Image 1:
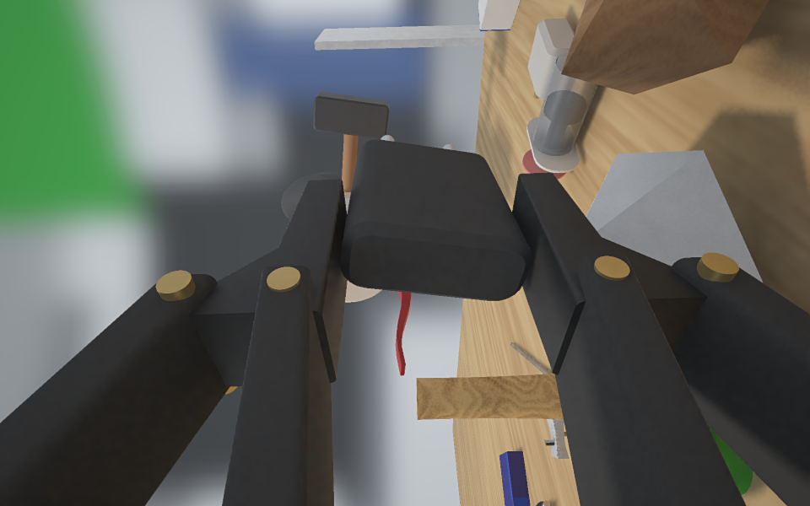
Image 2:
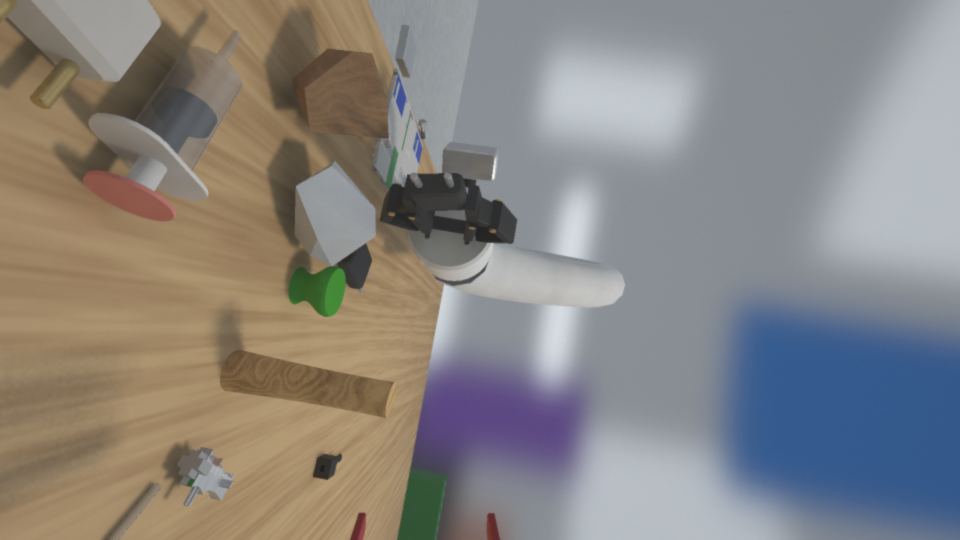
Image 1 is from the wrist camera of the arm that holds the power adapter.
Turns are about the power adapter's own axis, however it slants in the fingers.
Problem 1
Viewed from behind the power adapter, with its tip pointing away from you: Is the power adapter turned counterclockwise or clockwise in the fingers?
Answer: Clockwise

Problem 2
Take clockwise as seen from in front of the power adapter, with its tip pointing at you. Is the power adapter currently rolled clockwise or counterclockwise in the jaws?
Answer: Counterclockwise

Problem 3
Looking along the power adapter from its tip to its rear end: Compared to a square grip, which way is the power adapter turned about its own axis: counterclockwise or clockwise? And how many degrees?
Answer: 10° counterclockwise

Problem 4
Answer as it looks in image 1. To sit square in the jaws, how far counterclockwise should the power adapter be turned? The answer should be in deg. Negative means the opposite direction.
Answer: 10
